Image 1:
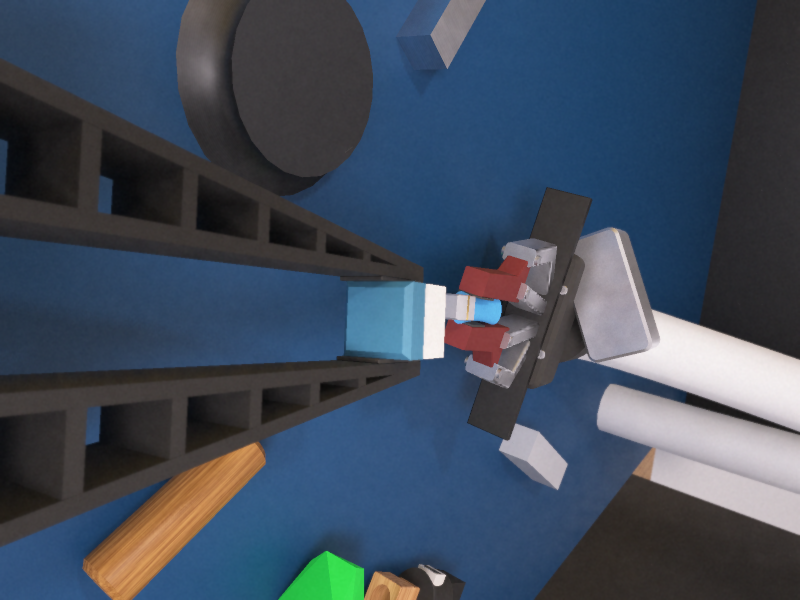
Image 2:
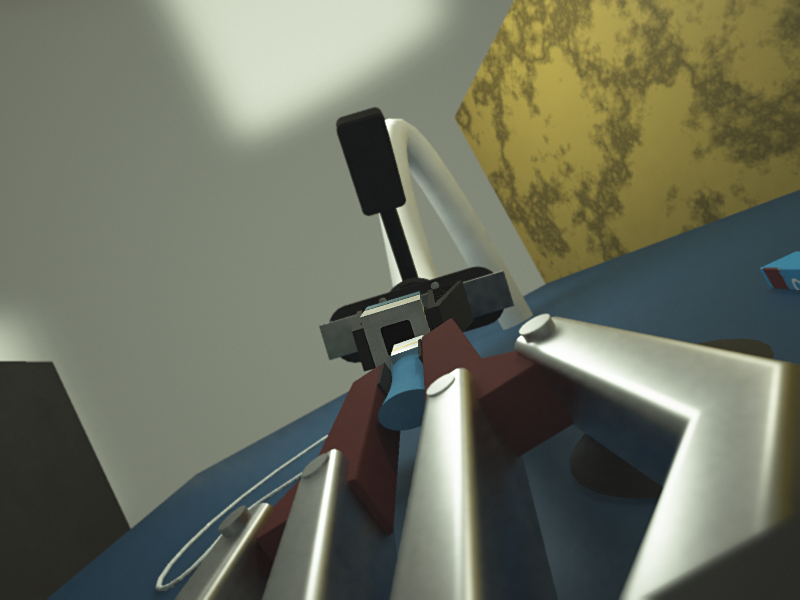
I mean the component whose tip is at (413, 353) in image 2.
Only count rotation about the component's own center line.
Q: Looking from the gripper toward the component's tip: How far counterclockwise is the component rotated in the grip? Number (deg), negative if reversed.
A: -14
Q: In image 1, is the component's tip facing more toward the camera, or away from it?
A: toward
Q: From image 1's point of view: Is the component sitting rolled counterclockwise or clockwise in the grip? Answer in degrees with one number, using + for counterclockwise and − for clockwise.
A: 14
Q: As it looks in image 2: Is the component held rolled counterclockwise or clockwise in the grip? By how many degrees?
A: 14 deg clockwise
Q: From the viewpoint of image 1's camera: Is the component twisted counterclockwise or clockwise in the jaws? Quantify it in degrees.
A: 14 deg counterclockwise
